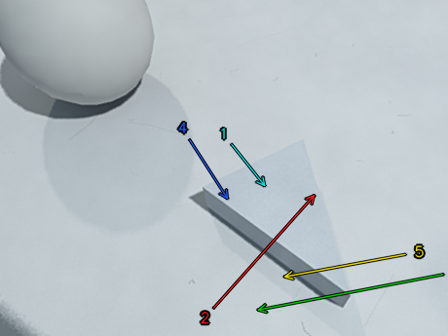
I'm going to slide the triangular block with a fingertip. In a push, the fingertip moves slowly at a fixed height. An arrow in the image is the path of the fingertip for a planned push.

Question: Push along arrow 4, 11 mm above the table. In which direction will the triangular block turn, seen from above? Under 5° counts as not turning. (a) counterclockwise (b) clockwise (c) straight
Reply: a
